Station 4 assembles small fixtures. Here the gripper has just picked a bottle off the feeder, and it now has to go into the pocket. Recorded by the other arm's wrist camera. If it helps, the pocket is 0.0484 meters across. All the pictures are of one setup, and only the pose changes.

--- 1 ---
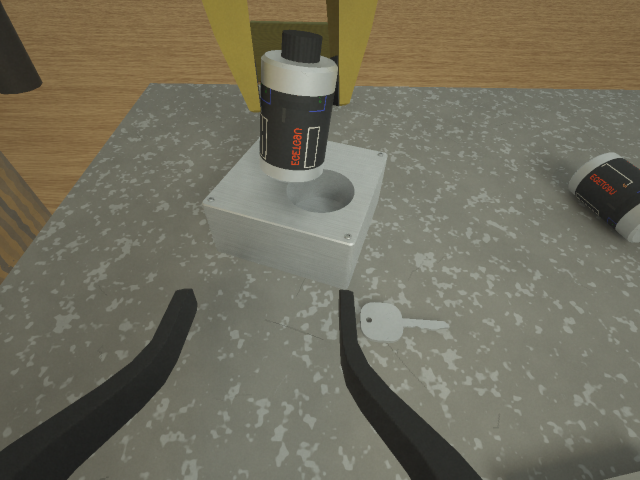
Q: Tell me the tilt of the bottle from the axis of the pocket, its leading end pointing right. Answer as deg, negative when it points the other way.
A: -6.3
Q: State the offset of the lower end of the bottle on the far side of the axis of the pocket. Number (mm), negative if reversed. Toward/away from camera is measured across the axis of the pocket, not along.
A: +9.1
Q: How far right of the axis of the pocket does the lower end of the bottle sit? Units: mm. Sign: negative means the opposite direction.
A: -20.5
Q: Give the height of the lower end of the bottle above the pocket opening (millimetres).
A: 11.2

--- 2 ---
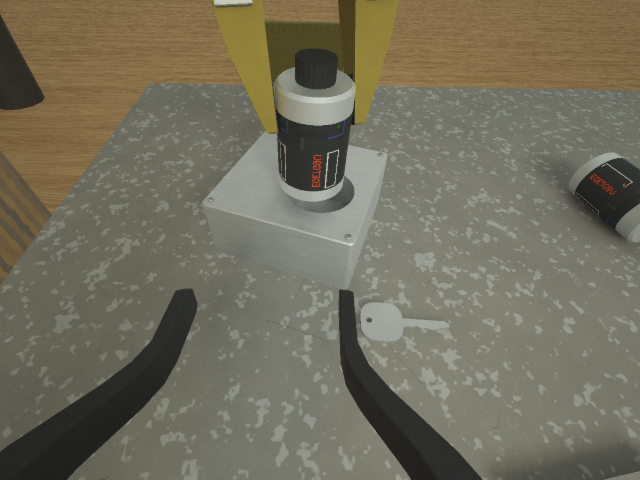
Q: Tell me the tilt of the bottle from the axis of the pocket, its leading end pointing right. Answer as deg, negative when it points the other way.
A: -1.7
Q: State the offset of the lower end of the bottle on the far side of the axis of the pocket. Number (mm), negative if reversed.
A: +0.2
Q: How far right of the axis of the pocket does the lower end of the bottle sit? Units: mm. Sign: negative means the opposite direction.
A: -6.8
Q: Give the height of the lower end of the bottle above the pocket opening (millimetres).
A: 6.0

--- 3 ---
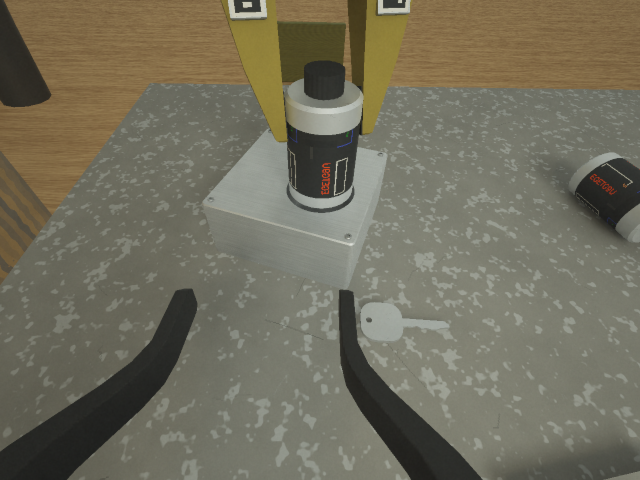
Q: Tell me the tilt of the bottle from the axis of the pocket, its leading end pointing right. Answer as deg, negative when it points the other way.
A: 0.0
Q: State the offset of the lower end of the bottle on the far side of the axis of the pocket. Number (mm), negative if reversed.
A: 0.0
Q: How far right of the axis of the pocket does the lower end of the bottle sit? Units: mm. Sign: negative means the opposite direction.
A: 0.0
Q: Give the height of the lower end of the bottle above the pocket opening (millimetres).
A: 0.1

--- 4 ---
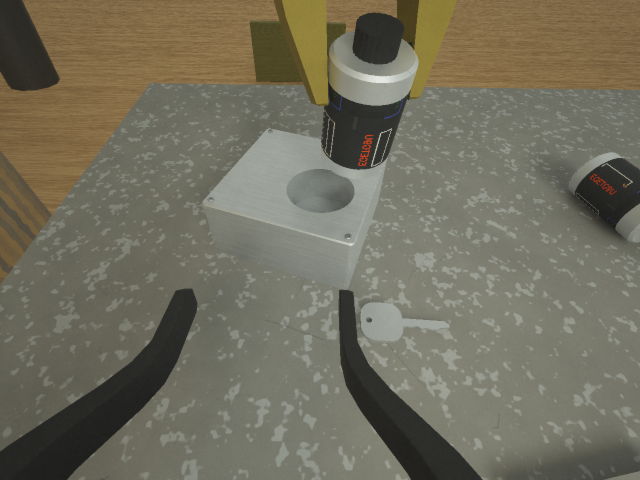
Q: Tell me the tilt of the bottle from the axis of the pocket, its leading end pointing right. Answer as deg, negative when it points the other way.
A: -3.2
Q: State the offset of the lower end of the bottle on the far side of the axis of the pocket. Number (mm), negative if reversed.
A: +7.1
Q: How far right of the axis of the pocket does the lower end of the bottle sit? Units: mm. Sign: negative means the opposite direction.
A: +20.5
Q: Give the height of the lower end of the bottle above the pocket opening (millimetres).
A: 24.8

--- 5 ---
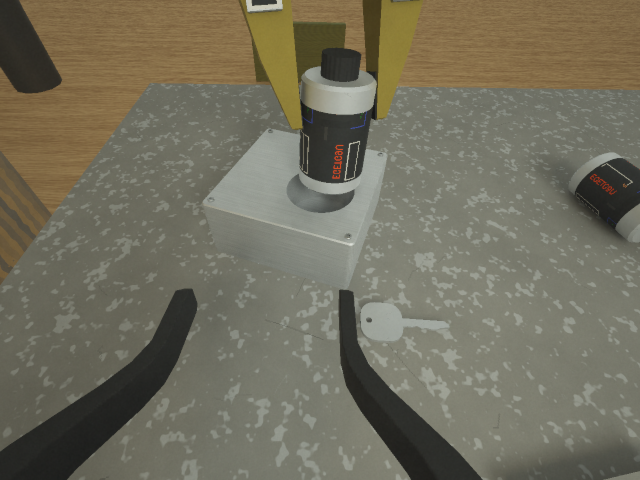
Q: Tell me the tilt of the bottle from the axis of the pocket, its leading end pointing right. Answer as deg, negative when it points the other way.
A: -1.9
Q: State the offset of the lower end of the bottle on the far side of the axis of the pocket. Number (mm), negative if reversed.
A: +9.1
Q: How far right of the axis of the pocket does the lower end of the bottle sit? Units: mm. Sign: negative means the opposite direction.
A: +6.1
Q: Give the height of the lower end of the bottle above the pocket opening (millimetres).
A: 2.7

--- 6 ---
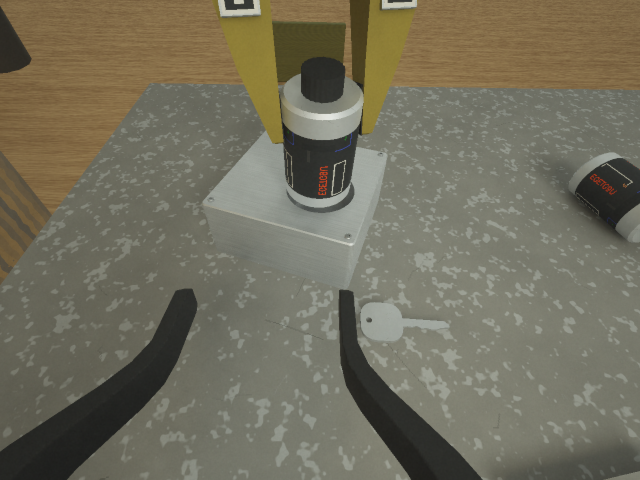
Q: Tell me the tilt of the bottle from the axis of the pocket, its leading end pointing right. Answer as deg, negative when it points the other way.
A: -0.8
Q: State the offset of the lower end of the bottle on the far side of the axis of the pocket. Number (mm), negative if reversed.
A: -1.9
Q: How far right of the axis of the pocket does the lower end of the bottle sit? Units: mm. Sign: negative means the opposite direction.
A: -2.0
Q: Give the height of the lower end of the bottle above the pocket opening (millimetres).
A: 5.3

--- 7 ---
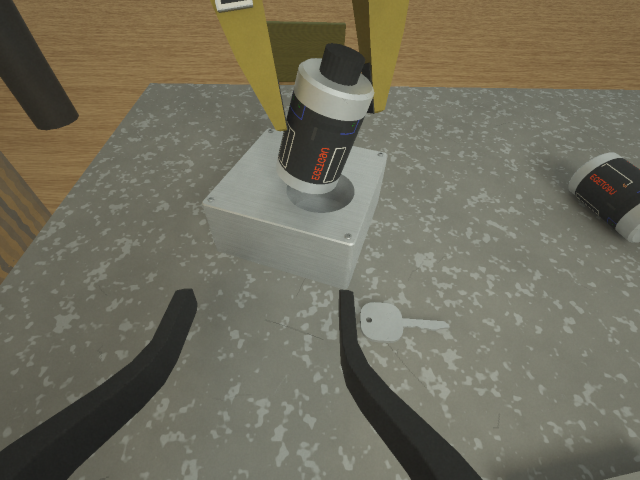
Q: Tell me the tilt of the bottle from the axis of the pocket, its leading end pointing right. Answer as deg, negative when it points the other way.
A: -15.0
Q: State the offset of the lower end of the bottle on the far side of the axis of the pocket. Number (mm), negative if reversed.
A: +4.8
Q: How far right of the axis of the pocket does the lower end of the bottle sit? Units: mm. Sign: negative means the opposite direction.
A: -10.1
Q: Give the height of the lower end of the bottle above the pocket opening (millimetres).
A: 8.8

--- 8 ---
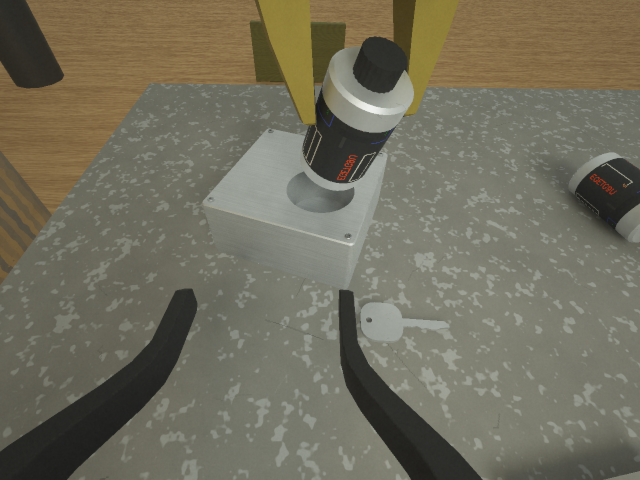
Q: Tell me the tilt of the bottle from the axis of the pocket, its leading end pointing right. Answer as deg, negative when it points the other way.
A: -14.5
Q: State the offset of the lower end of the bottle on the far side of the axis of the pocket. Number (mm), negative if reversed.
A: +0.8
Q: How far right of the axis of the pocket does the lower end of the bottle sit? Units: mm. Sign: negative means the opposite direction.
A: +6.7
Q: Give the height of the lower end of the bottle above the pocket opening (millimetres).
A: 21.4
